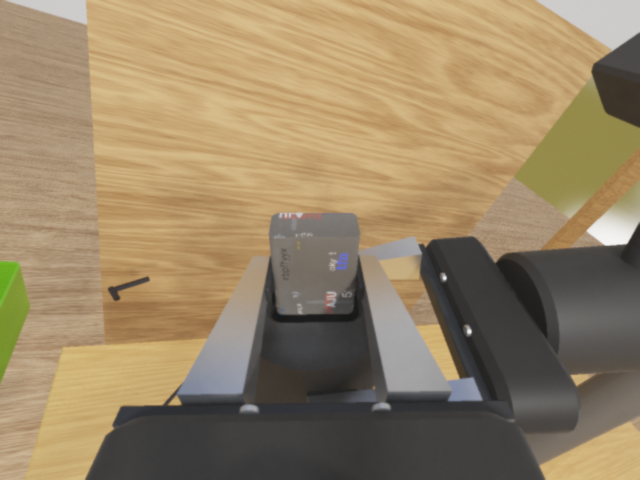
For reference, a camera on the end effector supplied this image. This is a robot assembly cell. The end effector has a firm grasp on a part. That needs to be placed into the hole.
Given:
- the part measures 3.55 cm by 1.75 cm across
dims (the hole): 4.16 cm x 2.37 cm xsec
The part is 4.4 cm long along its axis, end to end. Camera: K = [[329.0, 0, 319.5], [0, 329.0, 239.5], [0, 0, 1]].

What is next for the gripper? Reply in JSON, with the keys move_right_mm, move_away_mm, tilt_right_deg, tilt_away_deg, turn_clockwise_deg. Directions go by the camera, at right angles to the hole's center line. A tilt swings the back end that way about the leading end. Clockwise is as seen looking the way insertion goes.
{"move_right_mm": 0.0, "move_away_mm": 0.0, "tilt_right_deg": 0, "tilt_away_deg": 0, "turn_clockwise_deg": 0}
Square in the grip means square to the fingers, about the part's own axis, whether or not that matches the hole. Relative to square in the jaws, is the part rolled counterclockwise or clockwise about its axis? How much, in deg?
0.0°
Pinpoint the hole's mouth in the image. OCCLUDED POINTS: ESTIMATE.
[314, 300]
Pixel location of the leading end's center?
[314, 300]
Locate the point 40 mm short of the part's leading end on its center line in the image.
[314, 232]
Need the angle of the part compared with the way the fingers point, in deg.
90.0°
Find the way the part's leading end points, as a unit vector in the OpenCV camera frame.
[-0.01, 0.80, 0.60]
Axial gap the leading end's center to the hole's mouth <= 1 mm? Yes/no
yes
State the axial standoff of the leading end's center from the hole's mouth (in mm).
0 mm
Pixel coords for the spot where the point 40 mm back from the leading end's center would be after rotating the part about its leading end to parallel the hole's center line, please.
[314, 232]
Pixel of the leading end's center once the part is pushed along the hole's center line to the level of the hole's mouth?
[314, 300]
